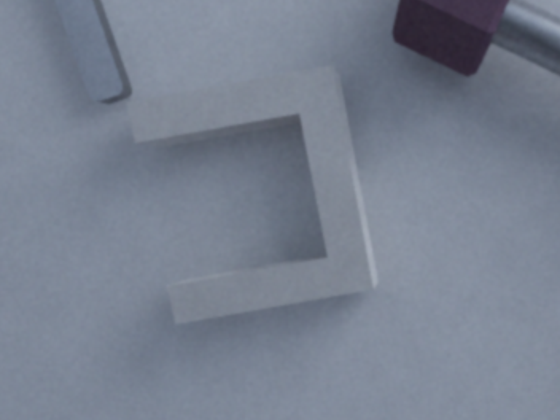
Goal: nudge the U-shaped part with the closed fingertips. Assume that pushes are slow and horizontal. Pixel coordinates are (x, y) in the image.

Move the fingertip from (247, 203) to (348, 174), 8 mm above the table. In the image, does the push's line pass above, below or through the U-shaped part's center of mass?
Through it

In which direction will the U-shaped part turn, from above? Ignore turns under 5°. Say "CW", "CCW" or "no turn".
no turn
